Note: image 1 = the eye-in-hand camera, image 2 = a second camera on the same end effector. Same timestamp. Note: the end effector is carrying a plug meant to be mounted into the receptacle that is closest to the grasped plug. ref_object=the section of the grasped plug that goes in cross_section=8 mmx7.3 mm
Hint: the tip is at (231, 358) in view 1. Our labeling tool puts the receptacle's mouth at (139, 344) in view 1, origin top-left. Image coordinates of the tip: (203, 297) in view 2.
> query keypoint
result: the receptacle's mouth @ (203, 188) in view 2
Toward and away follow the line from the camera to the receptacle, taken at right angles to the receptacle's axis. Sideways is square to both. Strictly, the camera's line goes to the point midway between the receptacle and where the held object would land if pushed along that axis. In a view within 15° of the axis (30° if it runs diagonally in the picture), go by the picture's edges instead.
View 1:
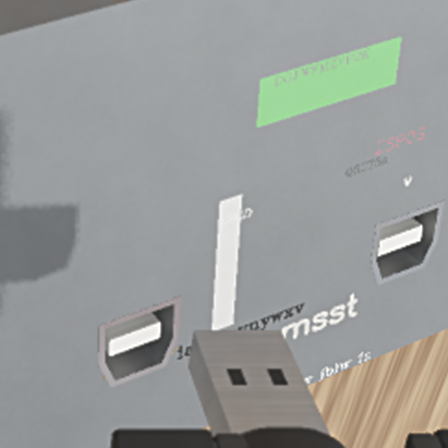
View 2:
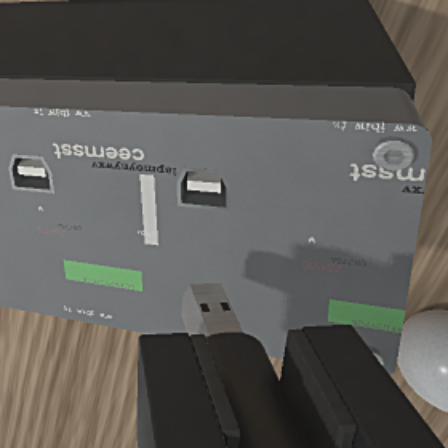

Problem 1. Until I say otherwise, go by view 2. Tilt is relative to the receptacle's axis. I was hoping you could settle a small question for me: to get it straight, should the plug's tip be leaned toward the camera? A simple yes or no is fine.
Yes
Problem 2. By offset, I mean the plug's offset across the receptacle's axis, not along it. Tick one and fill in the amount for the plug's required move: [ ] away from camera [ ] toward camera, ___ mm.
Toward camera, 13 mm
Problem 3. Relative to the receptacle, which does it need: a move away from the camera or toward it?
toward
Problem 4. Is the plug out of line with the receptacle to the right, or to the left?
right
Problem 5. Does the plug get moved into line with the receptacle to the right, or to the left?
left
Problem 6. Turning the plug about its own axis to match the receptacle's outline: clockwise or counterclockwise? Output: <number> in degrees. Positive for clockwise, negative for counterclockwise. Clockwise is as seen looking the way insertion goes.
-4.4
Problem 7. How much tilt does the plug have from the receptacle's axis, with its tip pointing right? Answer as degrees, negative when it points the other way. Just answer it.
-20.5
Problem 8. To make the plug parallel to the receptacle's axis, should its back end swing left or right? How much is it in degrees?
Left, 20.5°
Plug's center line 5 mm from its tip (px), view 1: (248, 402)
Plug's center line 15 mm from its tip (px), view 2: (232, 369)
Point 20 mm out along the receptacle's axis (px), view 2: (195, 258)
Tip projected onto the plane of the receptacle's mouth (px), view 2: (208, 240)
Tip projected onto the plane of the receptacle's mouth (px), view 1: (134, 253)
